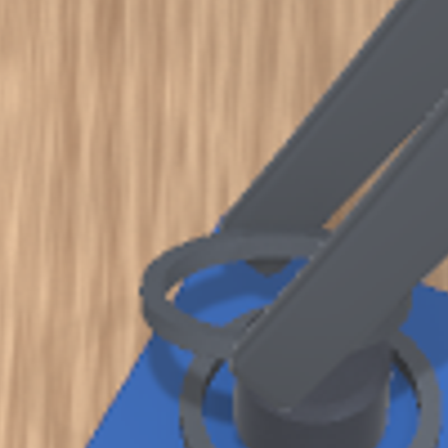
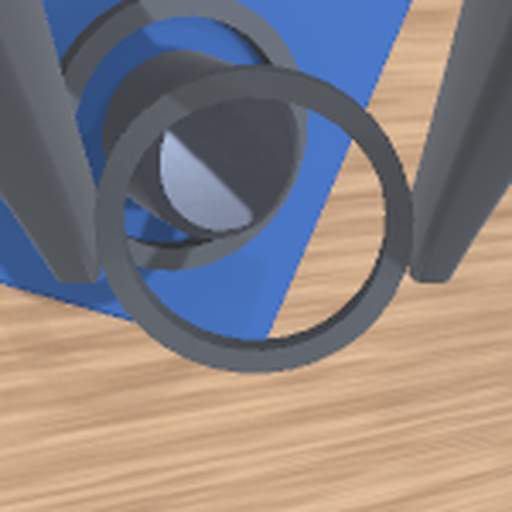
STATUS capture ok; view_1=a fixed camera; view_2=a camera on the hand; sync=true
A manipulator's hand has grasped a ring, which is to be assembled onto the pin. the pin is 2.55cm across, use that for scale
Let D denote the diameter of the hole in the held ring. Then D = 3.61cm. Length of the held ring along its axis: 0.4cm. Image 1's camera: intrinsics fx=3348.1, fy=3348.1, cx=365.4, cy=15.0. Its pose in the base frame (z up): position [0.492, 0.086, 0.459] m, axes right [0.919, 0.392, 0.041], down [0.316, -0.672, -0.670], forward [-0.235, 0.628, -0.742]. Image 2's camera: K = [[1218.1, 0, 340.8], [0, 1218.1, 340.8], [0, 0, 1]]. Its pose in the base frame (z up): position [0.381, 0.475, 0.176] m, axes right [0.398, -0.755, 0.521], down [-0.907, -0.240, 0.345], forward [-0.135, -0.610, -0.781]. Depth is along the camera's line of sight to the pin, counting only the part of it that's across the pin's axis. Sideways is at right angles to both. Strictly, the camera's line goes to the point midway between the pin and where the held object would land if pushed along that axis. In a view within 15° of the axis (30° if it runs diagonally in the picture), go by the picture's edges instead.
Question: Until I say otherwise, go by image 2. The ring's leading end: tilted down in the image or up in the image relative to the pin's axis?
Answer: Up
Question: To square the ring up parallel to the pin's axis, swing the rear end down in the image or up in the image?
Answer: Up
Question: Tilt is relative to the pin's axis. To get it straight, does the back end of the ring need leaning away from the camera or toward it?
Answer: Away from the camera
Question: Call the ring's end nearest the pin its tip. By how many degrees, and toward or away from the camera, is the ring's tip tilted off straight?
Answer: 23 degrees, away from the camera.
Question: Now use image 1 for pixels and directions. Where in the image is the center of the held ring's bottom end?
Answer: [276, 304]
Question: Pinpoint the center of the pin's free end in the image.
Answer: [313, 351]
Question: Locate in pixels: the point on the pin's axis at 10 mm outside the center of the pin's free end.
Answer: [315, 313]
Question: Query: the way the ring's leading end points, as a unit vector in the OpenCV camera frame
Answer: [0.00, 0.94, 0.35]
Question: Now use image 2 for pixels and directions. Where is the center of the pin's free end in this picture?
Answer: [229, 158]
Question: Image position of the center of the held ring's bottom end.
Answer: [255, 220]
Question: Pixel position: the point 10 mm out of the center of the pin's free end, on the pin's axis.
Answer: [261, 174]
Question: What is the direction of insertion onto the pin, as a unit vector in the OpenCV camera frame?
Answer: [-0.52, -0.35, 0.78]
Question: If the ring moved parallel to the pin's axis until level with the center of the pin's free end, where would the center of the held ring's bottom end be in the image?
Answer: [221, 200]
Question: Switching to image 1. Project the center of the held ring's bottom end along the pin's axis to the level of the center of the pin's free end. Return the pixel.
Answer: [275, 344]
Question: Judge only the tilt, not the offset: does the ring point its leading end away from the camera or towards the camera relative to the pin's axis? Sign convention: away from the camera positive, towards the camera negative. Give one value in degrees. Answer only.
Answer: -27
